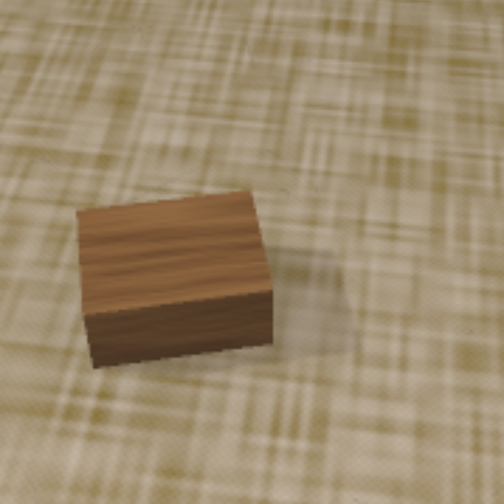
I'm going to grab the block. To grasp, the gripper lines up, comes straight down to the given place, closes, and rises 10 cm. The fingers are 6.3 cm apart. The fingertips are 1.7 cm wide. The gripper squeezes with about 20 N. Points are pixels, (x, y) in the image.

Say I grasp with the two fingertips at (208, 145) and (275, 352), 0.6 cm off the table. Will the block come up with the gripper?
Yes.
